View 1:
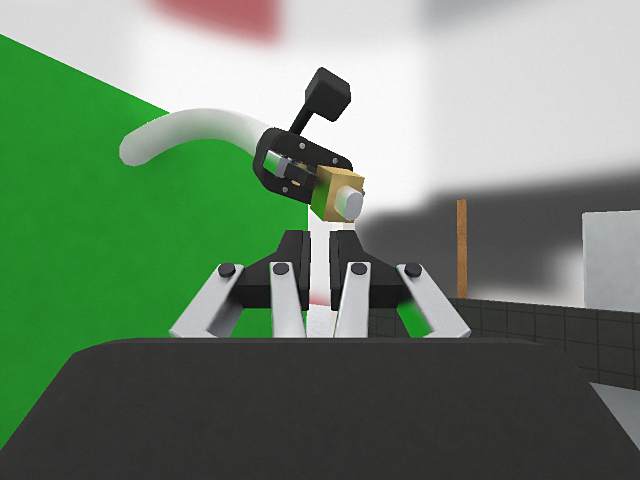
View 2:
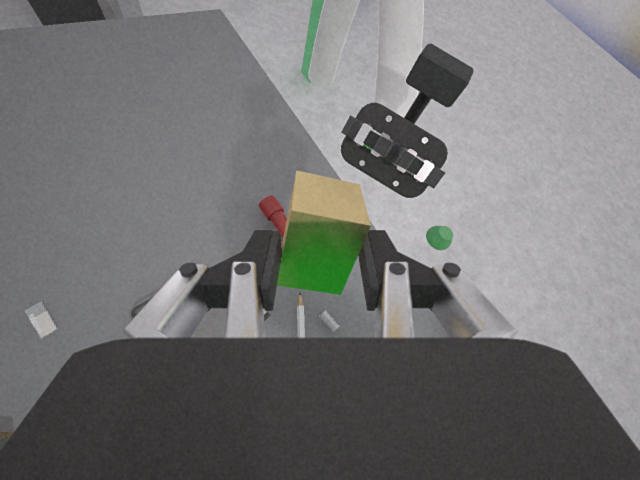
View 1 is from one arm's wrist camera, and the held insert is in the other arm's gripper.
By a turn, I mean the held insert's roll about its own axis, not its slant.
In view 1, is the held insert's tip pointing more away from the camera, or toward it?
Toward

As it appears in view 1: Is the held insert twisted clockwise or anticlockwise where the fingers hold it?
Anticlockwise

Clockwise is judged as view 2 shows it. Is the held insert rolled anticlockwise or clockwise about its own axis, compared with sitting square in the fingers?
Clockwise

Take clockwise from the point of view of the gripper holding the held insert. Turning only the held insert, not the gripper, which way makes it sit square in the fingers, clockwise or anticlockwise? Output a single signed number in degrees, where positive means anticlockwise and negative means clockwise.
13

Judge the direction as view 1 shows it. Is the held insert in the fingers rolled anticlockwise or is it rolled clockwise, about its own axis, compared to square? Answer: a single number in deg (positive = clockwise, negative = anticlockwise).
-13
